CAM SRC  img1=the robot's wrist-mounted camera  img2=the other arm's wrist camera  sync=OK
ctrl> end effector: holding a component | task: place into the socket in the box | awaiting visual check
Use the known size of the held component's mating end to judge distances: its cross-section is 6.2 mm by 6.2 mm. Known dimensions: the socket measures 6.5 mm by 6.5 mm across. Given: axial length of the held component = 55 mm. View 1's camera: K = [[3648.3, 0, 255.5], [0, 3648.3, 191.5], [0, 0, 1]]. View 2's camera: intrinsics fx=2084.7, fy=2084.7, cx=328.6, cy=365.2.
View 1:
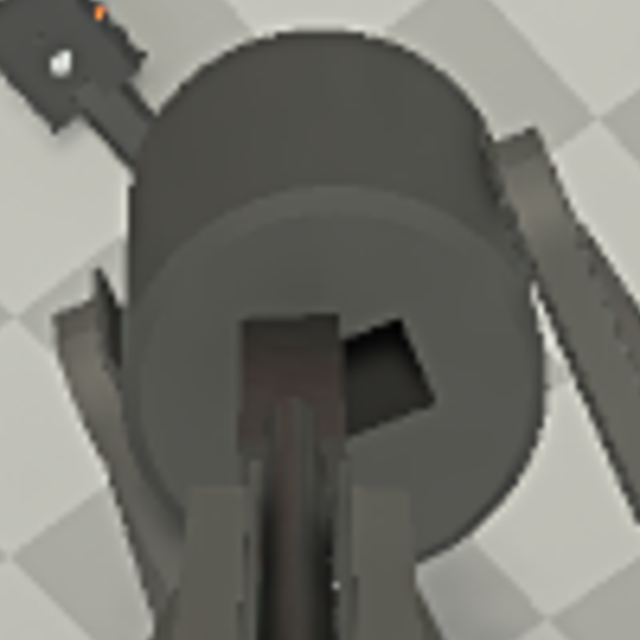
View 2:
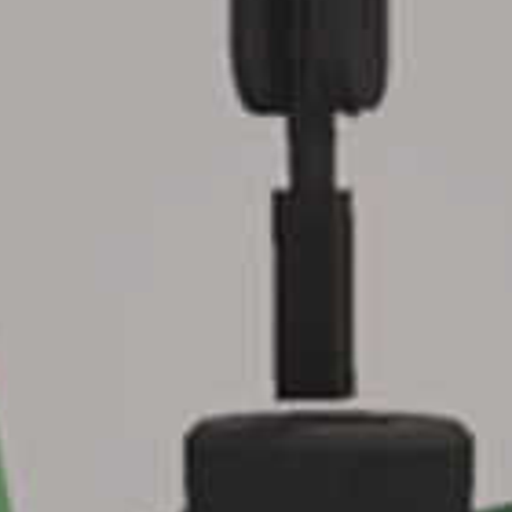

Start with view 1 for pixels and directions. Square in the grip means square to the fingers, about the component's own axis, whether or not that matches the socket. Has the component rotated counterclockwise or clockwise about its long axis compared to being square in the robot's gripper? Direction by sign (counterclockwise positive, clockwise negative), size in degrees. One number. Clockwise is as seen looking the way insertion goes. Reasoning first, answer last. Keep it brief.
Across its tip, its midline runs from (243, 362) to (341, 357)
Square in the fingers, that would run from (243, 359) to (342, 360)
So it's rolled about 4° counterclockwise
Final answer: +4
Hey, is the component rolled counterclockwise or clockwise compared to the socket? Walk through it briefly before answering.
Across its tip, its midline runs from (243, 362) to (341, 357)
Matched to the socket, that would run from (246, 377) to (338, 342)
So it's rolled about 19° clockwise
Final answer: Clockwise
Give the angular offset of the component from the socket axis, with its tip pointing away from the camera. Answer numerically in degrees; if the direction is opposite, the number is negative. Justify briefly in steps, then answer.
If it were straight, the component would be seen about 23° from end-on
It's seen about 22° from end-on
Its back end leans 23 - 22 = 1° closer to the camera, so its tip points farther from the camera
Final answer: +1
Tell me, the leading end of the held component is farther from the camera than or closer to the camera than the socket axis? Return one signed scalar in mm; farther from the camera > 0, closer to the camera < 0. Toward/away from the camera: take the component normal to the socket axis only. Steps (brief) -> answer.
View 1: tip at (292, 360), socket at (371, 379)
View 2: tip at (315, 400), socket at (356, 421)
Let g be the gap along the axis, d the offset away from view 1's camera, and s the offset to the right in view 1
s ≈ -4.9 mm
In view 1 it looks -1.7 mm out along the axis: 0.39 g + 0.92 d + 0.02 s = -1.7
In view 2 it looks 2.0 mm out along the axis: 1.0 g - 0.09 d - 0.03 s = 2.0
Solving: g = 1.6 mm, d = -2.4 mm
Final answer: -2.4
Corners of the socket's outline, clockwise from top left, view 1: (305, 353), (400, 316), (437, 404), (343, 440)
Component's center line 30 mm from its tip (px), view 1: (295, 562)
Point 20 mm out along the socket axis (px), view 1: (387, 512)
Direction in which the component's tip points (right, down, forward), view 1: [0.00, -0.33, 0.94]
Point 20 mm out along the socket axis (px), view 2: (356, 209)
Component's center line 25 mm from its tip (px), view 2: (311, 140)
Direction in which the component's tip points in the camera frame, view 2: [0.01, 1.00, 0.04]
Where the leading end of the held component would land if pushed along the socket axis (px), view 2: (315, 417)
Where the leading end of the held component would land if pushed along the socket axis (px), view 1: (291, 350)
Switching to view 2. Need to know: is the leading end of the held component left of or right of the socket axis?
Left
